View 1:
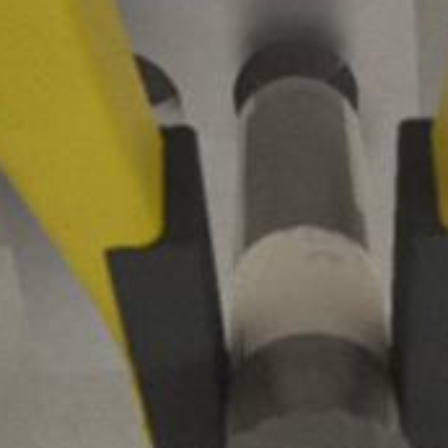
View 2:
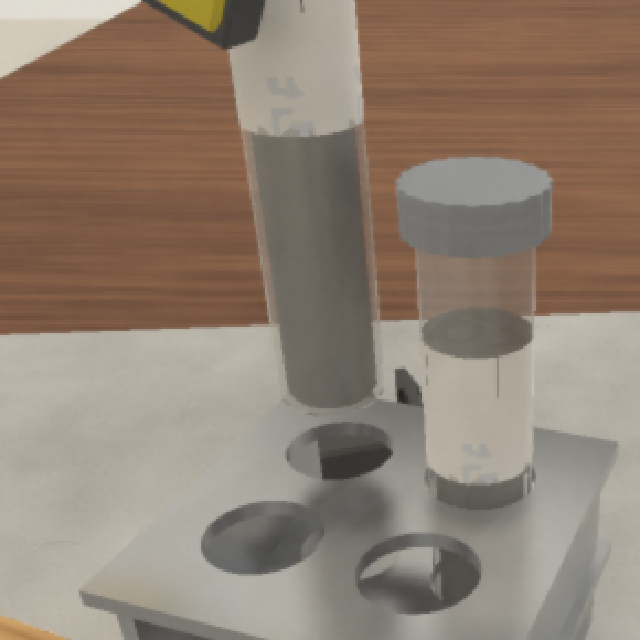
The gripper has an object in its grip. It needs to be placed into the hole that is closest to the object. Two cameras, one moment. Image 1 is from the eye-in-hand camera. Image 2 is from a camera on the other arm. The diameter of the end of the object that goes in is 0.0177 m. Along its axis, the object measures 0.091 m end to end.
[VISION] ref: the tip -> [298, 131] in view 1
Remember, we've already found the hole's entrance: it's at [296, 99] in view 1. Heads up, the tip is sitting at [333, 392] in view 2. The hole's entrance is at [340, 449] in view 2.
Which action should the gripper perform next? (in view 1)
It's lined up and straight, so slide it straight in.

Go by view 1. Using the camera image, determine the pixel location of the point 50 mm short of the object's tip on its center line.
[307, 314]

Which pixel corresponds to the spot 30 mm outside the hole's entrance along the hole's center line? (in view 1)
[301, 189]

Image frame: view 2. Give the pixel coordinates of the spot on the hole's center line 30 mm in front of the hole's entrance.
[322, 292]

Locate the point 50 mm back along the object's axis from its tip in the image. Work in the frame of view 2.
[298, 85]

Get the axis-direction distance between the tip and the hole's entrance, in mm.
12 mm

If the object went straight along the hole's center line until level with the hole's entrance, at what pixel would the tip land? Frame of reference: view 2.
[340, 449]

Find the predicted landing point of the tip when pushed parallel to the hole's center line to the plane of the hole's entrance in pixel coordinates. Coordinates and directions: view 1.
[296, 99]
